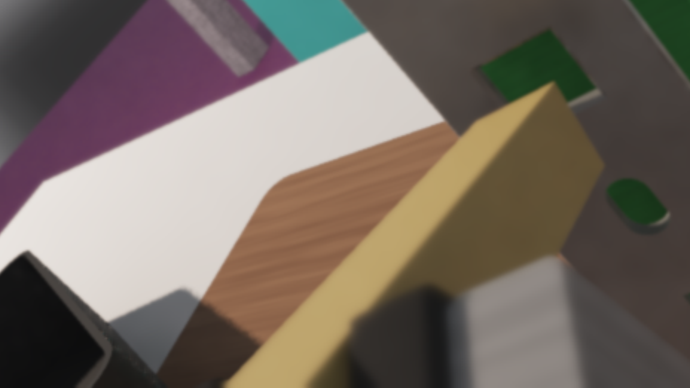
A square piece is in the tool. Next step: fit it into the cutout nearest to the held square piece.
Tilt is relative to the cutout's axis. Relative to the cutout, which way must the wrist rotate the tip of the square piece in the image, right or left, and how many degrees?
Left, 13 degrees
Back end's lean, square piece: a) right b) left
b
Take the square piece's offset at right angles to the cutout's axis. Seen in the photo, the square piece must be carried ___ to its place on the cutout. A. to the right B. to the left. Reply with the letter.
B
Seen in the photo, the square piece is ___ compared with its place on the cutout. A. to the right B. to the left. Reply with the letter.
A
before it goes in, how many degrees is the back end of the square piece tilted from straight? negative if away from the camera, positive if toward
+16°
